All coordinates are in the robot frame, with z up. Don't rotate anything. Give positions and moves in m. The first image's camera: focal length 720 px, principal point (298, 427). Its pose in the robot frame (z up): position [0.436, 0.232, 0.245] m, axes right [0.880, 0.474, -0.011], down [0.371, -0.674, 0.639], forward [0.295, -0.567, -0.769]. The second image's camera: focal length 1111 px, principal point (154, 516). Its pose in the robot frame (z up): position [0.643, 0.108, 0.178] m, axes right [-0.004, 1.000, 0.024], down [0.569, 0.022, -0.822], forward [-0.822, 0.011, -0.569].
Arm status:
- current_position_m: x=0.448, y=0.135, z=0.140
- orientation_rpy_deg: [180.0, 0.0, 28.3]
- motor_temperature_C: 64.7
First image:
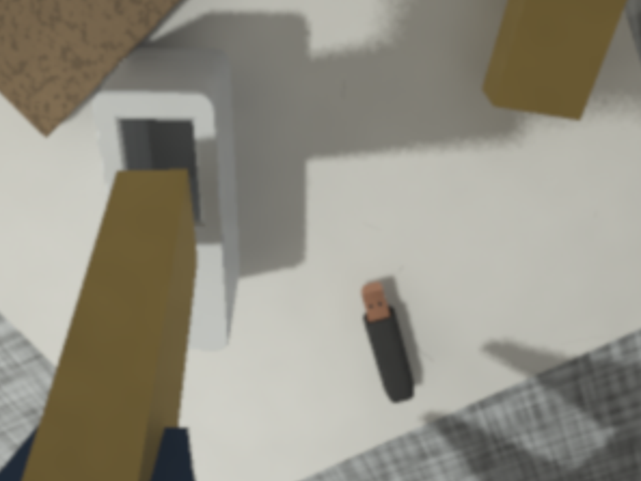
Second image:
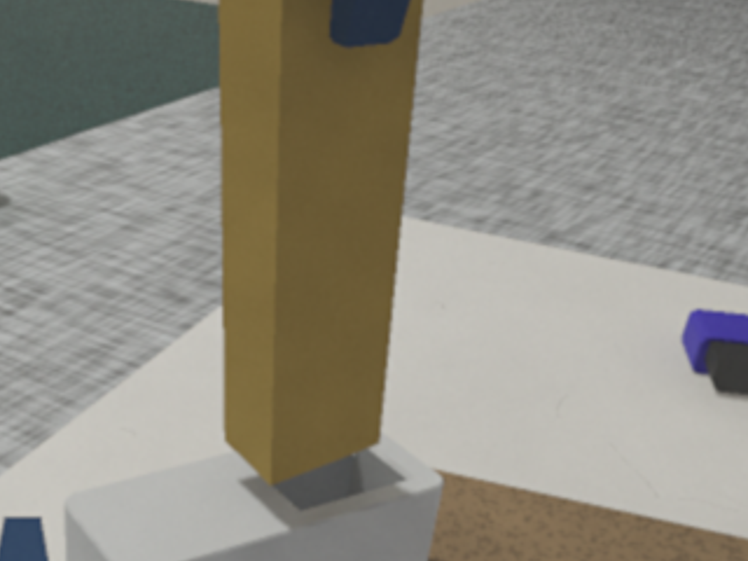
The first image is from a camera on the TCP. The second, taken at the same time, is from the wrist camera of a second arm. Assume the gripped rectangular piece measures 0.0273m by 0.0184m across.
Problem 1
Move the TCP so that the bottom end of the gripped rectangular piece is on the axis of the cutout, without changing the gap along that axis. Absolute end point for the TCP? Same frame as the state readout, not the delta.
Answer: x=0.444, y=0.143, z=0.140

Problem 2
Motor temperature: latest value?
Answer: 64.7 C
